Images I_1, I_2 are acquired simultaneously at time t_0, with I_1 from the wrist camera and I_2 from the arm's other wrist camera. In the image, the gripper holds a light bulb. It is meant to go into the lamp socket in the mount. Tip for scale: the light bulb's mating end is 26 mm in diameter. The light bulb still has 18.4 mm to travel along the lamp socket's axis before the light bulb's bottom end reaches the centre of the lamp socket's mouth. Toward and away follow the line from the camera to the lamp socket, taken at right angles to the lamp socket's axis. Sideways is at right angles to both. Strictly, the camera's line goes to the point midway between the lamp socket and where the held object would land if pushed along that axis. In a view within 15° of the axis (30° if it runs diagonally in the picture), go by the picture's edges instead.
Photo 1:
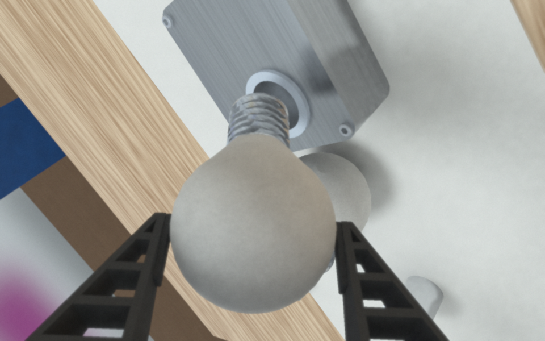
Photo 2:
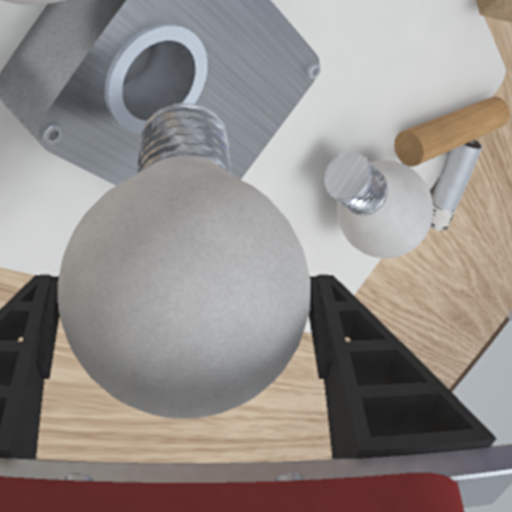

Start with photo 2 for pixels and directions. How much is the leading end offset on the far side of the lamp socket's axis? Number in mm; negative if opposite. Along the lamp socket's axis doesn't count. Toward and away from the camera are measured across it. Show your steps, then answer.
Photo 2: leading end at (184, 138), lamp socket at (160, 81)
Photo 1: leading end at (259, 114), lamp socket at (275, 106)
Let g be the gap along the axis, d the offset away from photo 2's camera, and s the offset downward in photo 2
s ≈ 9.3 mm
In photo 2 it looks 15.3 mm out along the axis: 0.67 g + 0.74 d - 0.03 s = 15.3
In photo 1 it looks 7.6 mm out along the axis: 0.77 g - 0.17 d - 0.62 s = 7.6
Solving: g = 18.3 mm, d = 4.4 mm
=> 4.4

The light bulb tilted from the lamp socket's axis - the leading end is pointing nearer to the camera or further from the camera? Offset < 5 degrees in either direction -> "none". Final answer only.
Further

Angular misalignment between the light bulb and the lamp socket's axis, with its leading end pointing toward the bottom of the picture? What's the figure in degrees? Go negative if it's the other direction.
-26

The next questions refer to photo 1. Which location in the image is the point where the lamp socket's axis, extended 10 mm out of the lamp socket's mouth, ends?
(262, 117)

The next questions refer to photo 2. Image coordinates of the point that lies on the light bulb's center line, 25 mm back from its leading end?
(184, 194)

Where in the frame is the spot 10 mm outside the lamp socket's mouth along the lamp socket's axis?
(178, 94)

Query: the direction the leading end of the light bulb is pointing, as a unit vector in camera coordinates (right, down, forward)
[0.00, -0.69, 0.72]

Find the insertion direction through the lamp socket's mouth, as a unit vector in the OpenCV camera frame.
[-0.57, -0.56, 0.60]

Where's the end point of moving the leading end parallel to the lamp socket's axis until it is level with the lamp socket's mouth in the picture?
(150, 111)

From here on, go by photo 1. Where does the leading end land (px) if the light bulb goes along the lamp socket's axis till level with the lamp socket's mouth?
(283, 94)

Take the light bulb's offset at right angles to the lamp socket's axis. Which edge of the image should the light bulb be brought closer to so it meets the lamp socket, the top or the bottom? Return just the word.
bottom

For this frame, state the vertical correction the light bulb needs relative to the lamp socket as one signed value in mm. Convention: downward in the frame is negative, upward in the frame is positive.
-1.7 mm

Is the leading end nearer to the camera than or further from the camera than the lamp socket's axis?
Nearer

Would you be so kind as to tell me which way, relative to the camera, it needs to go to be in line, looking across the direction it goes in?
Away from the camera
